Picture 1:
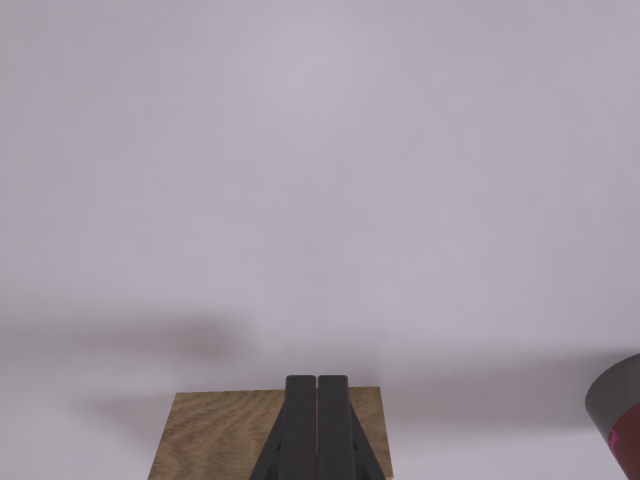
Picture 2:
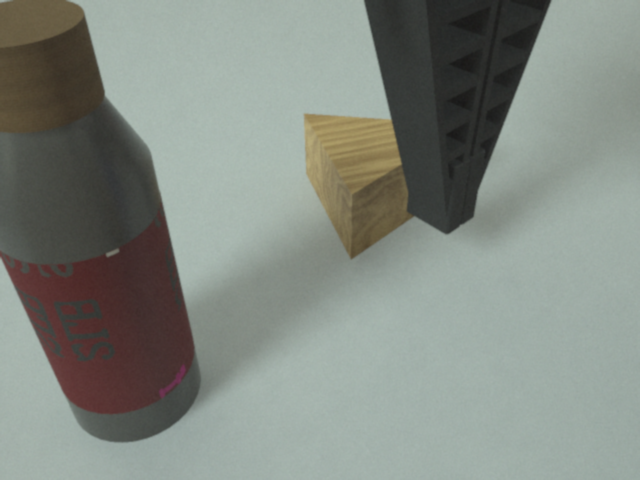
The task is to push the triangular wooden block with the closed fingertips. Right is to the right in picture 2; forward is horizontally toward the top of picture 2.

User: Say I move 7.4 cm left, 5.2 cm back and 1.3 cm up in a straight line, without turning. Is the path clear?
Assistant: No
